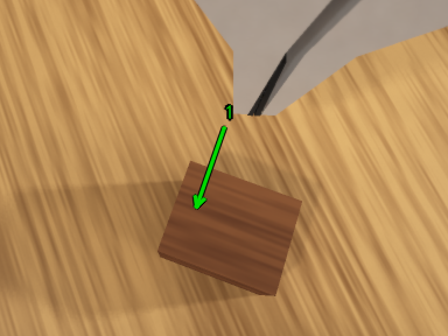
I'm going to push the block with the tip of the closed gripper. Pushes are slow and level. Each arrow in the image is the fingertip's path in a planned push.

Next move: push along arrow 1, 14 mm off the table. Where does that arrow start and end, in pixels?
From (224, 127) to (196, 206)

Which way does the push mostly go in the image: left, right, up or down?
down

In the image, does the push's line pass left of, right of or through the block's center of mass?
Left of it

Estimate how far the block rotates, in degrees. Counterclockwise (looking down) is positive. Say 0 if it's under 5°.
27
